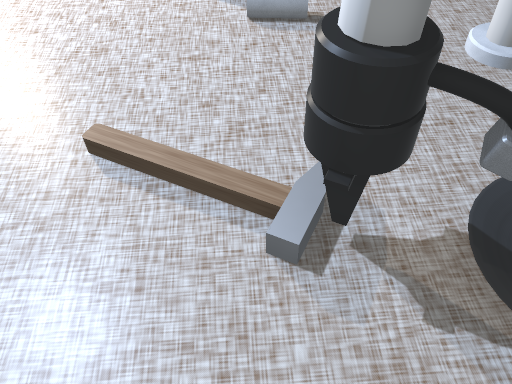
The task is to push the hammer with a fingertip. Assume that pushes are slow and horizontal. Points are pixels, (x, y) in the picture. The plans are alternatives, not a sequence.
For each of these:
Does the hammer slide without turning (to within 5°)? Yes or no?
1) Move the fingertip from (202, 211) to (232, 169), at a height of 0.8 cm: No
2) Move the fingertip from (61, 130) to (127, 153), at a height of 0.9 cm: Yes
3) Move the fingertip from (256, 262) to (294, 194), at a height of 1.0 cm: Yes
